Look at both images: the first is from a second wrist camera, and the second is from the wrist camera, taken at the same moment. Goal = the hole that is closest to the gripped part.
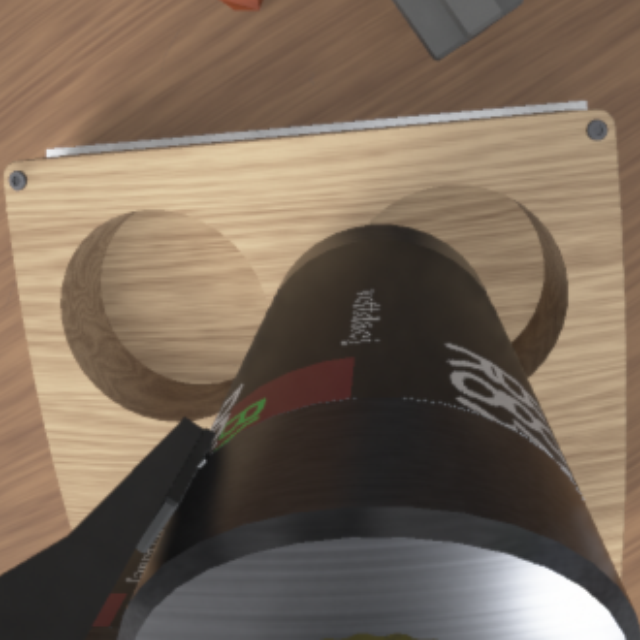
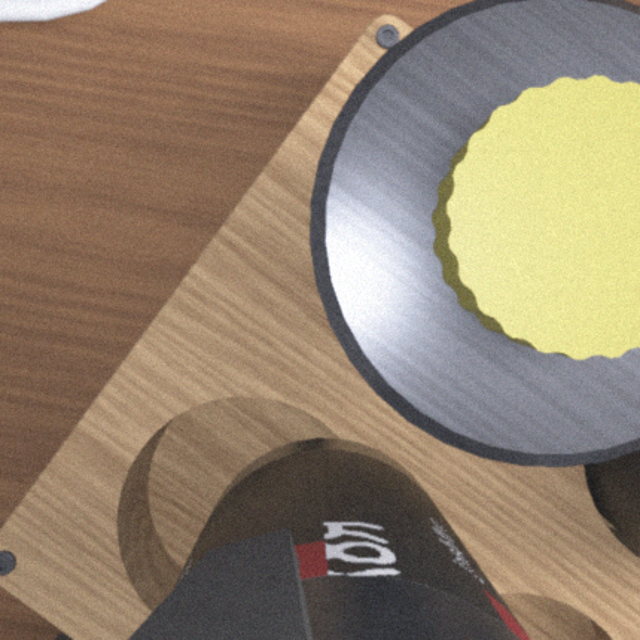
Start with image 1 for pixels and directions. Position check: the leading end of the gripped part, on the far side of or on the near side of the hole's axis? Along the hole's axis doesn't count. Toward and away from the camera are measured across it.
far side
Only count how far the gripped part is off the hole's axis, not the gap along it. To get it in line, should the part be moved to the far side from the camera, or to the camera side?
To the camera side, 4.0 mm.
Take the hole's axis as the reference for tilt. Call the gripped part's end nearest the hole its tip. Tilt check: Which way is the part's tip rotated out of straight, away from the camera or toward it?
The tip is rotated 4° toward the camera.
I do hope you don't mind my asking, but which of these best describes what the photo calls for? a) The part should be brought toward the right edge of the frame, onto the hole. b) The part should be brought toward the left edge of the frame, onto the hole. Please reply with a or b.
a
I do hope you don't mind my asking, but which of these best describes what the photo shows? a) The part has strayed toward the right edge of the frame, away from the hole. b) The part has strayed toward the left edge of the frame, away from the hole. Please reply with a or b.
b
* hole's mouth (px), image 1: [454, 300]
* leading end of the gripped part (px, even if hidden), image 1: [381, 329]
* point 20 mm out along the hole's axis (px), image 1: [462, 322]
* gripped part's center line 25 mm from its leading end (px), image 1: [381, 368]
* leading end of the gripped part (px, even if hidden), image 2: [324, 559]
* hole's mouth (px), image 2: [244, 524]
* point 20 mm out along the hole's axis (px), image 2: [233, 554]
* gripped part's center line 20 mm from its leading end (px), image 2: [326, 589]
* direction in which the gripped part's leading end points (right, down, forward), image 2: [-0.04, 0.05, 1.00]
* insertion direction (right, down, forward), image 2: [0.00, 0.00, 1.00]
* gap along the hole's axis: 2.9 mm
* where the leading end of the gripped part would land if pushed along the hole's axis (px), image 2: [324, 555]
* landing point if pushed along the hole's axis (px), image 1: [381, 326]
